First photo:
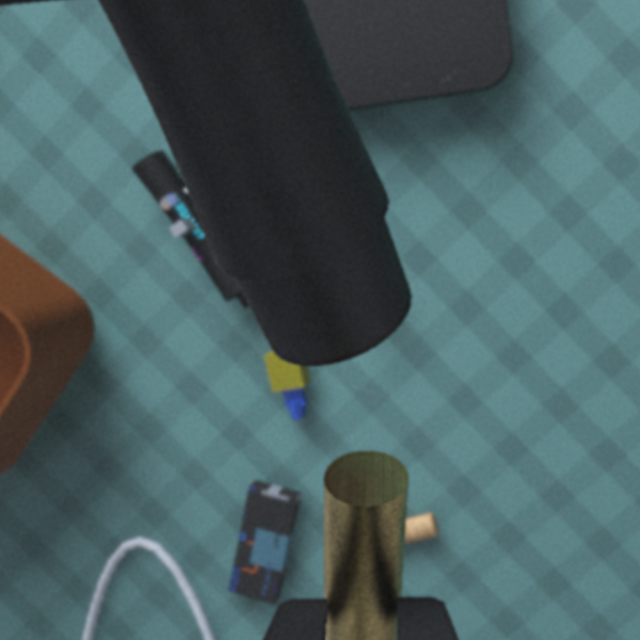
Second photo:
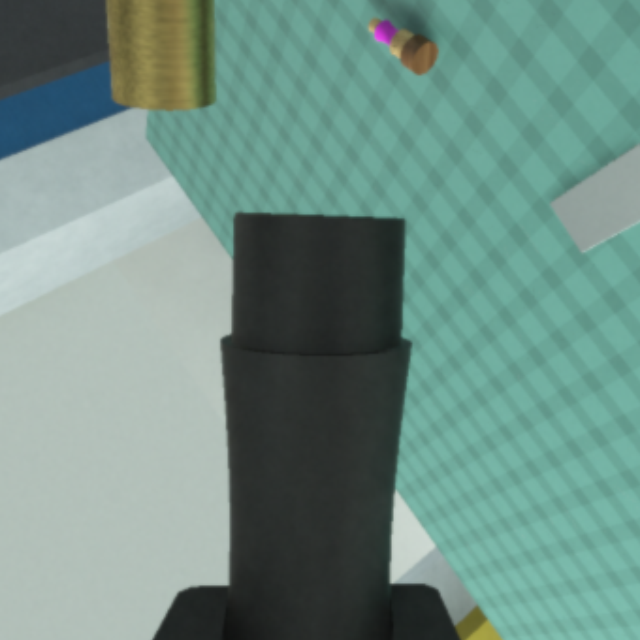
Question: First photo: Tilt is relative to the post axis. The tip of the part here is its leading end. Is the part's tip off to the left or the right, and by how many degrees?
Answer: The right, 19.3°
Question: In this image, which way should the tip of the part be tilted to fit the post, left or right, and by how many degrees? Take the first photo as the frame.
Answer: Left, 19.3 degrees
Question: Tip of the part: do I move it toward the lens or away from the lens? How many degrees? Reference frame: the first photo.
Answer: Toward the lens, 7.7°
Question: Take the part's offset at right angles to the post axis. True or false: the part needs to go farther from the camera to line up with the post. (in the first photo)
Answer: False
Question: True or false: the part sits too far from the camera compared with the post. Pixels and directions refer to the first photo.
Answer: True
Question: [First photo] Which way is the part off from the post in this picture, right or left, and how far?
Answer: Left, 3.8 mm
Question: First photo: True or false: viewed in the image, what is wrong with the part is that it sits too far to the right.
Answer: False
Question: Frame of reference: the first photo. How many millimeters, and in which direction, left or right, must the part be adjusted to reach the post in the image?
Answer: 3.8 mm, right
